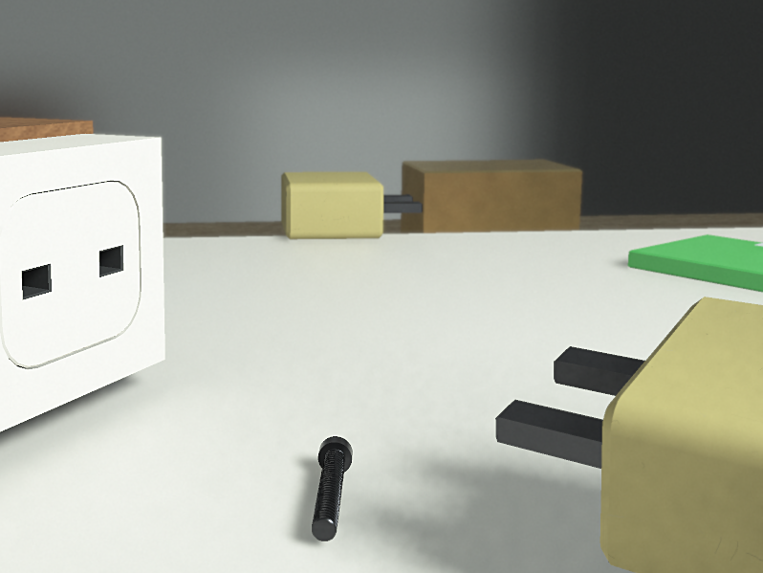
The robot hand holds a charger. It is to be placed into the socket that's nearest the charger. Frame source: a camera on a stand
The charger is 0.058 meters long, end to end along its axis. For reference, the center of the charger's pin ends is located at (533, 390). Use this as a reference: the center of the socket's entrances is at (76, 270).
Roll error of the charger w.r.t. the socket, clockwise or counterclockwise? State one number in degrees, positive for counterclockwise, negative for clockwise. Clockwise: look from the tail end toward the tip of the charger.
8
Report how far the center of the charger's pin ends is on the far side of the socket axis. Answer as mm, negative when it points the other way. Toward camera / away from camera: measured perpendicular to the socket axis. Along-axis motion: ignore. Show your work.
Tip at (533, 390), socket at (76, 270)
Gap along the axis ≈ 91.3 mm
Pushed straight in, it lands at (78, 314)
Its miss has a component of 10.1 px away from the camera
Scale that way ≈ 3.29 px/mm
Offset = 10.1 / 3.29 = 3.1 mm
Answer: 3.1
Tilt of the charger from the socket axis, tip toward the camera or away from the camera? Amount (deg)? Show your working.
Tip at (533, 390)
30 mm back along its center line: (742, 436)
If it were straight, that would be at (747, 425)
The difference has a component of 1.7 px toward the camera
At about 0.52 px/mm, that's 1.7 / 0.52 = 3.3 mm
Its tail end leans asin(3.3 / 30) = 6° that way, so its tip points away from the camera
Answer: Away, 6°
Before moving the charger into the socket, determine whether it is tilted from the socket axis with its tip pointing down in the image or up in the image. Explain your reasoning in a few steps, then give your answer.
Tip at (533, 390)
30 mm back along its center line: (742, 436)
If it were straight, that would be at (747, 425)
The difference has a component of 10.5 px down in the image
At about 7.33 px/mm, that's 10.5 / 7.33 = 1.4 mm
Its tail end leans asin(1.4 / 30) = 3° that way, so its tip points up in the image
Answer: Up
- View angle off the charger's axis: 70°
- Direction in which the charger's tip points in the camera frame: [-0.80, -0.11, 0.59]
